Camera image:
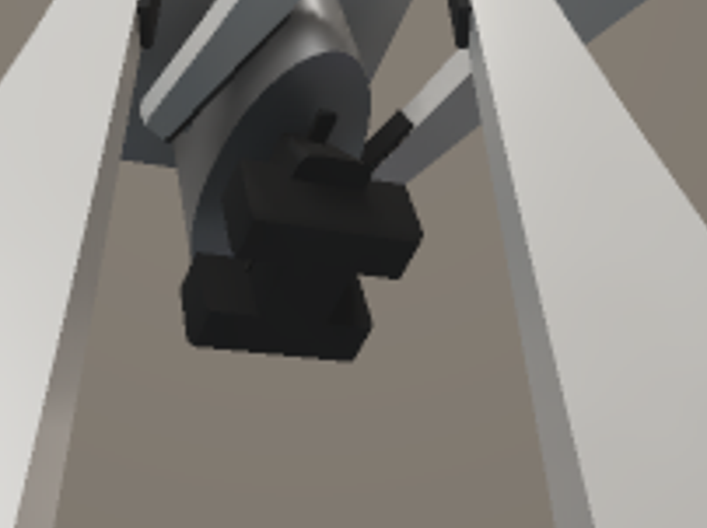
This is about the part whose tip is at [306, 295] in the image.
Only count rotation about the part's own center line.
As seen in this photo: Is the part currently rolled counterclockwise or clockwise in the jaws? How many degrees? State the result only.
28° counterclockwise
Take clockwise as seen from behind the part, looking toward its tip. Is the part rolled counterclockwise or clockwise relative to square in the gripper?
clockwise
